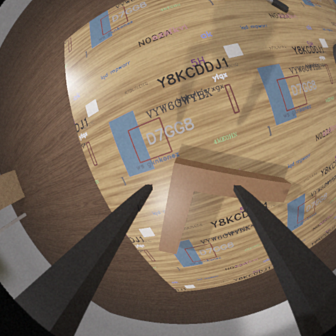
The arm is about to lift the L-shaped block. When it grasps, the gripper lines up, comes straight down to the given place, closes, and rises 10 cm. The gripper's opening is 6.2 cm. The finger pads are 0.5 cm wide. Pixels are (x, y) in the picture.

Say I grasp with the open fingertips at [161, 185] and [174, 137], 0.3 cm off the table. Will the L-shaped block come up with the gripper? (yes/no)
no
